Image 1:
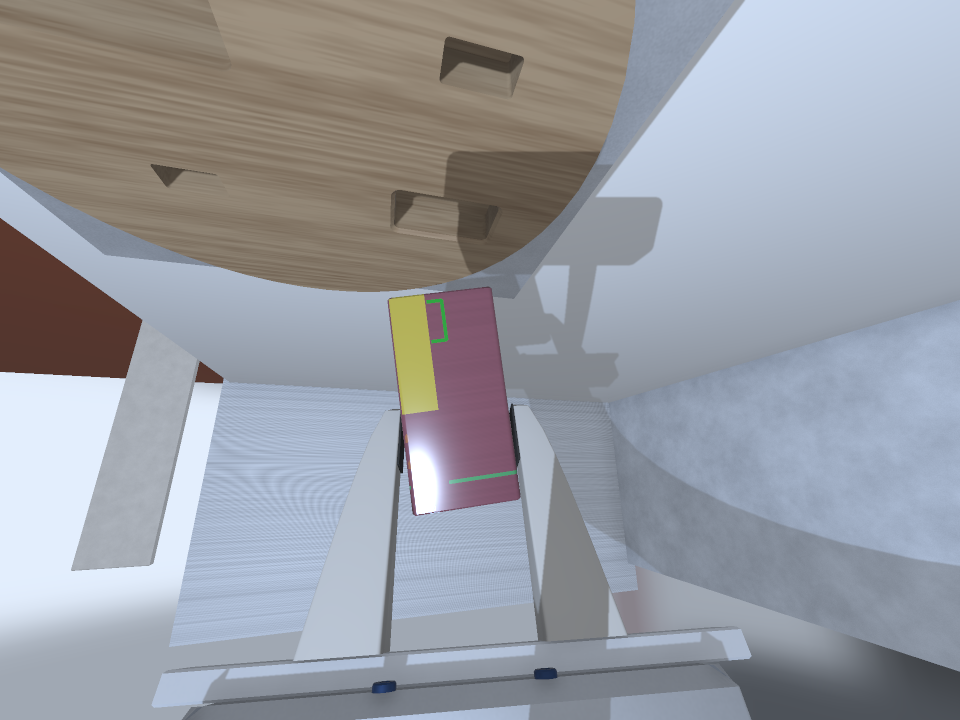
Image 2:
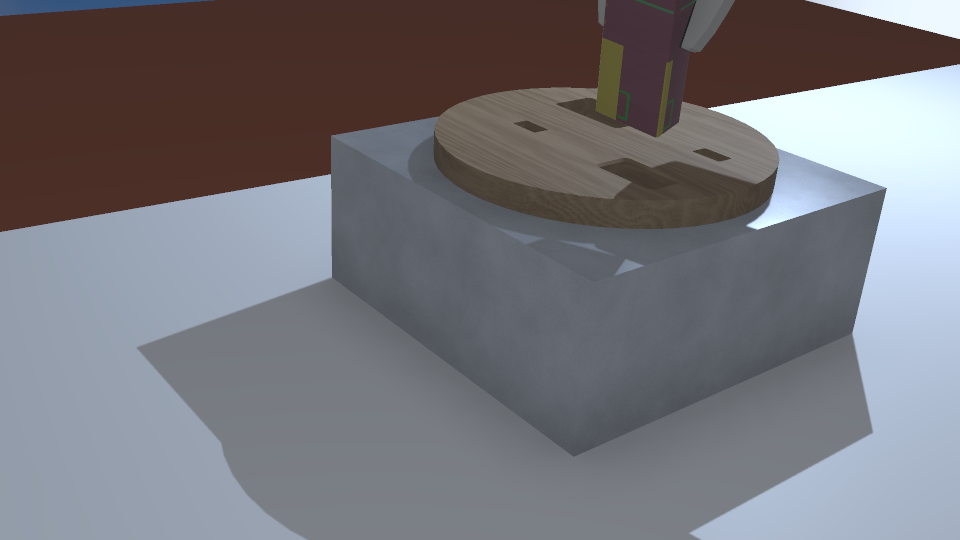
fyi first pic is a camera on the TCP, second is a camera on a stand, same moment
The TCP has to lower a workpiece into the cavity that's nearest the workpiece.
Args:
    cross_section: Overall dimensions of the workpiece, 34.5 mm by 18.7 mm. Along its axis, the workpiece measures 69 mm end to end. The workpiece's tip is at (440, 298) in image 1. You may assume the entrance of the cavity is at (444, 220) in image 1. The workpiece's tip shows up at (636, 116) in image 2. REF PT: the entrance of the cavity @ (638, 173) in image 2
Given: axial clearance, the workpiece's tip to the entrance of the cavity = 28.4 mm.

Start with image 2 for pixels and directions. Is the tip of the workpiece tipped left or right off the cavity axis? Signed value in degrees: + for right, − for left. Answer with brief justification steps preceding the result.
Tip at (636, 116)
50 mm back along its center line: (649, 16)
If it were straight, that would be at (650, 6)
The difference has a component of 0.1 px right
At about 2.35 px/mm, that's 0.1 / 2.35 = 0.0 mm
Its tail end leans asin(0.0 / 50) = 0° that way
Answer: 0
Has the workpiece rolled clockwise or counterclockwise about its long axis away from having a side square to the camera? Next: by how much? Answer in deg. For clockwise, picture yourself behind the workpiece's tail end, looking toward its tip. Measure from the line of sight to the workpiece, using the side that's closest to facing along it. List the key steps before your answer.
Across its tip, its midline runs from (607, 103) to (667, 130)
Square to the camera, that would run from (600, 113) to (673, 120)
So it's rolled about 31° clockwise
Answer: clockwise, 31°
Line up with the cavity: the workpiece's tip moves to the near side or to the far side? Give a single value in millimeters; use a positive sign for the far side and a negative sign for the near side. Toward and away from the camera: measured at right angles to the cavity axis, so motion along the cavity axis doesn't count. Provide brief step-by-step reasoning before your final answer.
Image 2: tip at (636, 116), cavity at (638, 173)
Image 1: tip at (440, 298), cavity at (444, 220)
Let g be the gap along the axis, d the offset away from image 2's camera, and s the offset to the right in image 2
s ≈ -3.9 mm
In image 2 it looks 25.3 mm out along the axis: 0.94 g + 0.34 d = 25.3
In image 1 it looks 25.8 mm out along the axis: 0.78 g - 0.52 d - 0.35 s = 25.8
Solving: g = 28.5 mm, d = -4.3 mm
Answer: 4.3
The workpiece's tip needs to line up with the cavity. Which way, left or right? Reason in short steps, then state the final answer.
Tip at (636, 116), cavity at (638, 173)
Gap along the axis ≈ 28.4 mm
Pushed straight in, it lands at (629, 175)
Its miss has a component of 8.4 px left
Scale that way ≈ 2.15 px/mm
Offset = 8.4 / 2.15 = 3.9 mm
Answer: right
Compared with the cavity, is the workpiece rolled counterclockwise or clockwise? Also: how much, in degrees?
counterclockwise, 11°
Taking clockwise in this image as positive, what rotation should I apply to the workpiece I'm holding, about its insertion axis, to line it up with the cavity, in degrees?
+11°
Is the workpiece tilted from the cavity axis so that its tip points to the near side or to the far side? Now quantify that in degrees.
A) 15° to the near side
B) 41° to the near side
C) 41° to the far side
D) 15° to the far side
D
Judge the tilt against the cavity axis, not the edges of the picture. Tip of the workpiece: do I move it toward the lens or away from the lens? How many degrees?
Toward the lens, 15°
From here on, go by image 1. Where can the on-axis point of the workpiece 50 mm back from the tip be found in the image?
(459, 441)
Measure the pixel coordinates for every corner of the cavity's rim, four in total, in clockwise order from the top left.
(395, 192), (500, 209), (485, 243), (393, 230)
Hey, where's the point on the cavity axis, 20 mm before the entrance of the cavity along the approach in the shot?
(443, 269)
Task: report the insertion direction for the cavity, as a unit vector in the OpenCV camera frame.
[-0.01, -0.95, 0.30]
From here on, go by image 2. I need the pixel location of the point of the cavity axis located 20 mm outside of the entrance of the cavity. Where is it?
(643, 132)
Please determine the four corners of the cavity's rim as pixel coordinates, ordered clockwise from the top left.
(597, 165), (626, 158), (680, 181), (651, 189)
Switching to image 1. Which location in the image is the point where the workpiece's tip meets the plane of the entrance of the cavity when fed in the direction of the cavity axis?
(442, 230)
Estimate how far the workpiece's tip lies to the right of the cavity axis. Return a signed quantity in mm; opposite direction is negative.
-0.9
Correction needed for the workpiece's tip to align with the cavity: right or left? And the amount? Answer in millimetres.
right, 0.9 mm
